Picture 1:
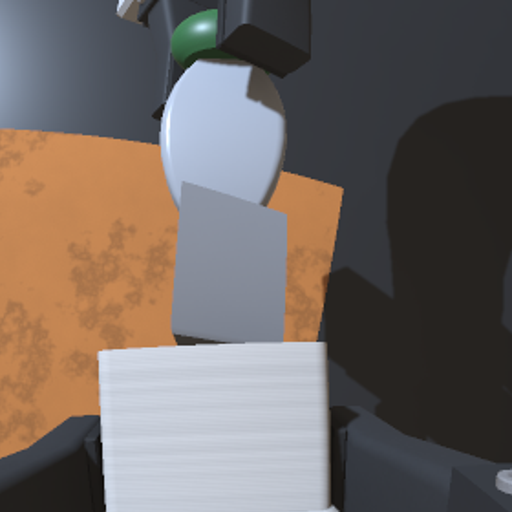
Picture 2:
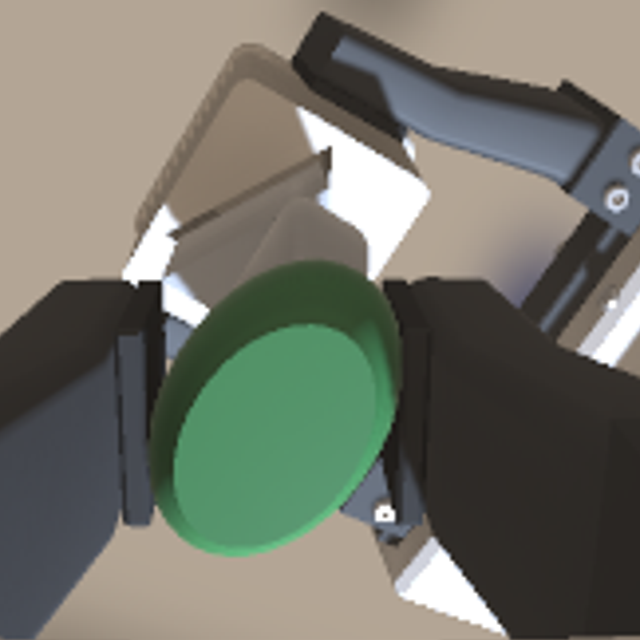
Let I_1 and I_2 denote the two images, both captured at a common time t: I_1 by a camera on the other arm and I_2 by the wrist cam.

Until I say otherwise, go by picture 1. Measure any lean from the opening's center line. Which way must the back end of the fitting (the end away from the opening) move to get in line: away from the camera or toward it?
Toward it
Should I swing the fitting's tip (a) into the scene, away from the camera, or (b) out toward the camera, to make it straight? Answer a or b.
a
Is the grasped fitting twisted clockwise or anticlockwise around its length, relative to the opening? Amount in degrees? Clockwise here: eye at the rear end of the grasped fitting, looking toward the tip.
0°
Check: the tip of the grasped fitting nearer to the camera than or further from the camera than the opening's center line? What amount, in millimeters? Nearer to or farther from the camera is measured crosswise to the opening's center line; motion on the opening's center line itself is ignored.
0 mm
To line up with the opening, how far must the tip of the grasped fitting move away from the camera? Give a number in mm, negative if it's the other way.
0
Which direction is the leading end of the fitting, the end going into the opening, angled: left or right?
left
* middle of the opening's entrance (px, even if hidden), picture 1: (212, 354)
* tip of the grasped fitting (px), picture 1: (211, 347)
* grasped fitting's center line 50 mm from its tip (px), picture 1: (223, 135)
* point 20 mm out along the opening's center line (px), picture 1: (208, 258)
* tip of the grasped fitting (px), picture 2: (270, 238)
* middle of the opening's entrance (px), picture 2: (273, 236)
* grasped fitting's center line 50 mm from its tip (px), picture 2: (272, 321)
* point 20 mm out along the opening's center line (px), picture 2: (274, 278)
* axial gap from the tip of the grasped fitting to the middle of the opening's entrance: 2 mm
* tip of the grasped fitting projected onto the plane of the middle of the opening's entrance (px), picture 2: (270, 235)
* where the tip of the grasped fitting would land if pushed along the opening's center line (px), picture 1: (211, 354)
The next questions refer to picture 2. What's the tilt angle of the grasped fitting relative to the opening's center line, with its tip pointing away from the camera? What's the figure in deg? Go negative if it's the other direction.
7
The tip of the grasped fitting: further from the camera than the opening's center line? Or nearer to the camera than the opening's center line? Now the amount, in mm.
0 mm
